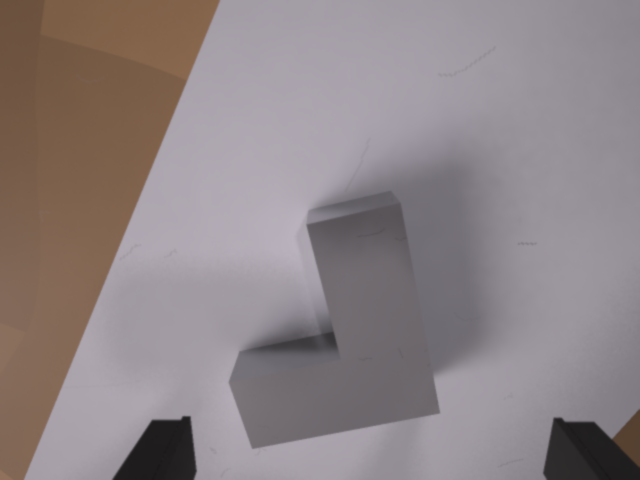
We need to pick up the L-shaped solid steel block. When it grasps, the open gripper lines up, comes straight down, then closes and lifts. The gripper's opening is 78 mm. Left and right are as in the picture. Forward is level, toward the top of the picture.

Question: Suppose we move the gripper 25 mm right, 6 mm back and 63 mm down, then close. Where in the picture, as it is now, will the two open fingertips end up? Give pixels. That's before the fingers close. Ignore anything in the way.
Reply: [313, 328] and [526, 328]

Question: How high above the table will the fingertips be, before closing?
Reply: 9 mm

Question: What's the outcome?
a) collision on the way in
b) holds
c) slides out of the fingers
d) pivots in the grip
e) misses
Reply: b
